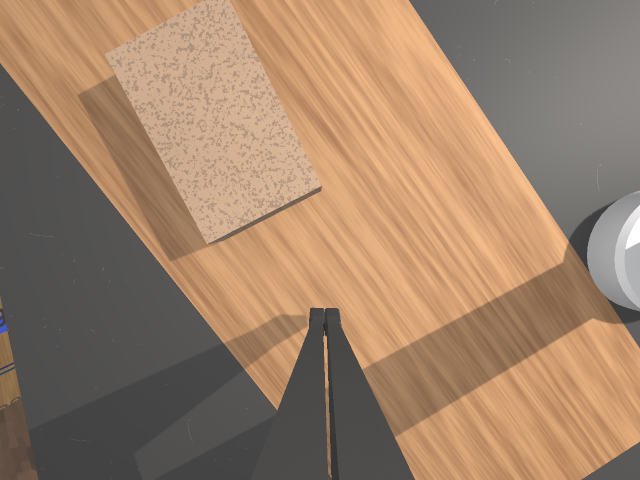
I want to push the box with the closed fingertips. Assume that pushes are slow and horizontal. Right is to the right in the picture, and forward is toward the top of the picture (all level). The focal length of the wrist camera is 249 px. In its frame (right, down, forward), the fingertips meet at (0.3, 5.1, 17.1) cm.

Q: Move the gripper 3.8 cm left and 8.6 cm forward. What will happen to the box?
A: It slides along with almost no turn.

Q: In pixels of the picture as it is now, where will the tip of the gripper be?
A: (267, 187)
